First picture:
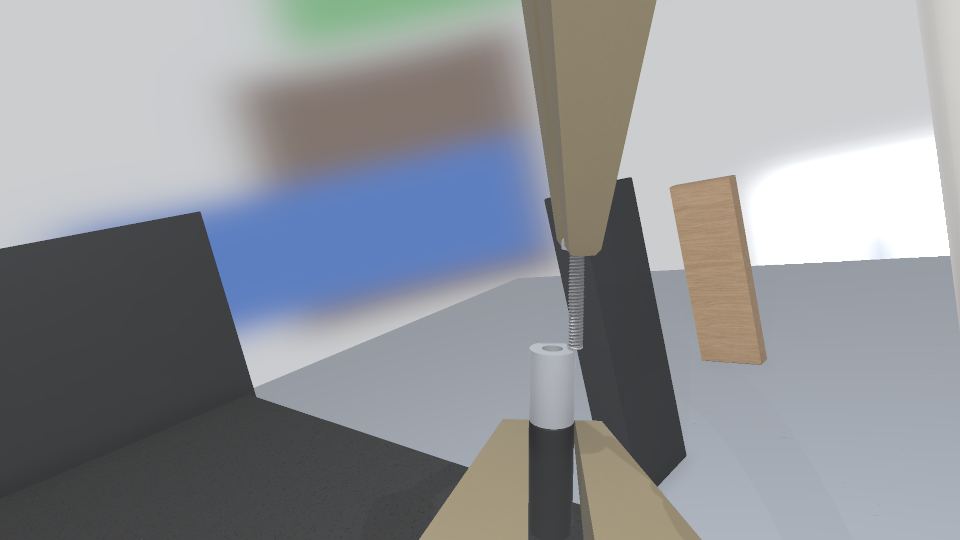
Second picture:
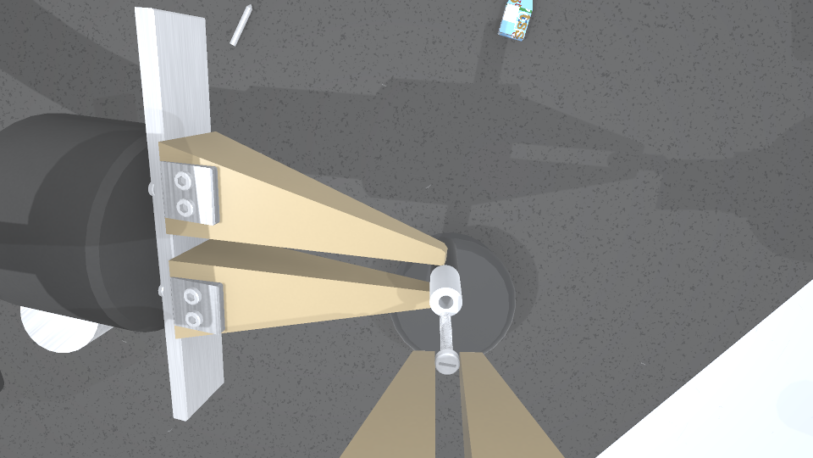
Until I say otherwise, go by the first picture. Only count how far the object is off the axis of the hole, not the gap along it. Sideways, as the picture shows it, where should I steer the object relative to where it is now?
Further left

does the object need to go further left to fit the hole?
yes

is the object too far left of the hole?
no
